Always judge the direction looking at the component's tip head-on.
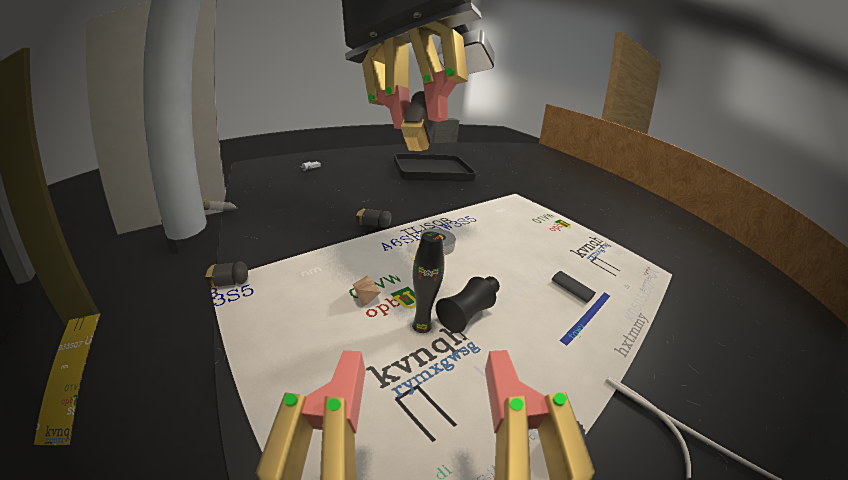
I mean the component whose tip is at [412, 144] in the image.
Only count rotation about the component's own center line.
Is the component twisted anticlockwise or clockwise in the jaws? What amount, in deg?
clockwise, 17°
